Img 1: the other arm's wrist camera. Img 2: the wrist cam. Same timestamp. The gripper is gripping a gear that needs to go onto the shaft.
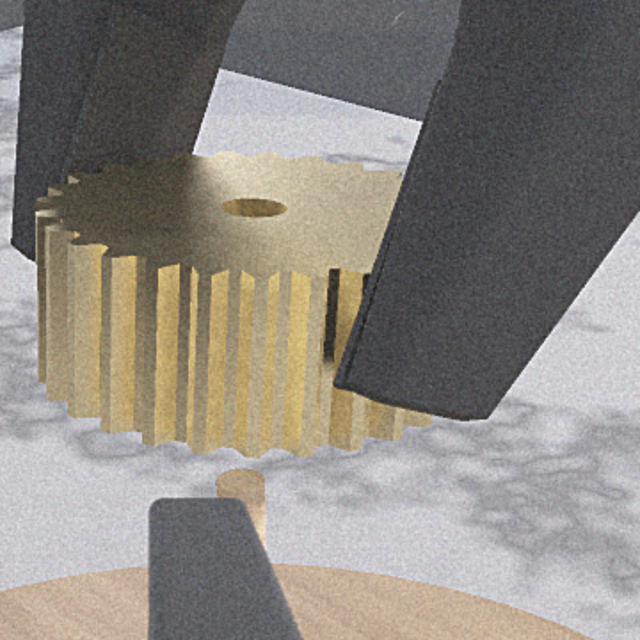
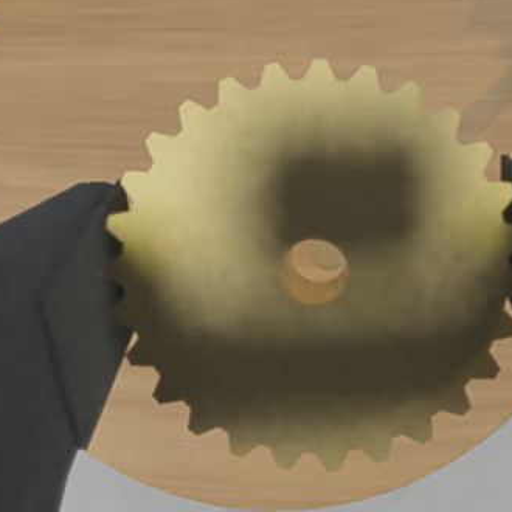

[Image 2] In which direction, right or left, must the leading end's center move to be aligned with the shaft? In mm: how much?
right, 1.0 mm
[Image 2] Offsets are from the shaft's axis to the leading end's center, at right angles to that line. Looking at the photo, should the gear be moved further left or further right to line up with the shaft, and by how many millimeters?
Further right, 1.0 mm
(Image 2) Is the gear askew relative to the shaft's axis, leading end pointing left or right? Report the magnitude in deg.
0°
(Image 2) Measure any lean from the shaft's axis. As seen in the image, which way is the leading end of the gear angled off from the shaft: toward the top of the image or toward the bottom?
top
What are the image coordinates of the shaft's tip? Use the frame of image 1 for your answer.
[240, 479]
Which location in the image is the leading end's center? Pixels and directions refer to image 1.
[246, 371]
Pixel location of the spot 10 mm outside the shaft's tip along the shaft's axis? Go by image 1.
[239, 397]
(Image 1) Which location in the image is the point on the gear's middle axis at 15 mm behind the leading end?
[252, 234]
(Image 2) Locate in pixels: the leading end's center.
[319, 255]
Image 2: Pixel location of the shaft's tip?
[329, 252]
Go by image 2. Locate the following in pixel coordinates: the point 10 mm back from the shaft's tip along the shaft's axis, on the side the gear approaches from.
[327, 253]
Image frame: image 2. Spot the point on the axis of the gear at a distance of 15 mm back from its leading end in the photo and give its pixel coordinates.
[315, 268]
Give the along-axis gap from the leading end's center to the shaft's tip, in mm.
13.3 mm
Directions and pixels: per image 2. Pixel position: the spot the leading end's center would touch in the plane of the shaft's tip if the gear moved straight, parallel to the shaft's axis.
[322, 254]
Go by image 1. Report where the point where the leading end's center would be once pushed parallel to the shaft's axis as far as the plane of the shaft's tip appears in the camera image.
[247, 482]
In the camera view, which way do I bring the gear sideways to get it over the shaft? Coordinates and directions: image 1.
To the left
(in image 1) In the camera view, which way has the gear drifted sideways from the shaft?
To the right
